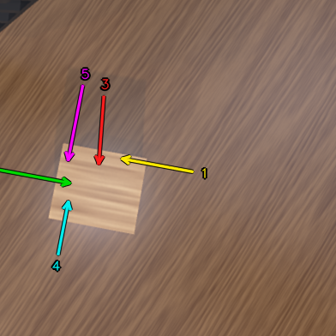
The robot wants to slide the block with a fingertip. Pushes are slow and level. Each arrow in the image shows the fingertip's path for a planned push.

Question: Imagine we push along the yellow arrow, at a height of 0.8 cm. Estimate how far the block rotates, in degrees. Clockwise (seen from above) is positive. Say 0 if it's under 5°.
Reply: -33
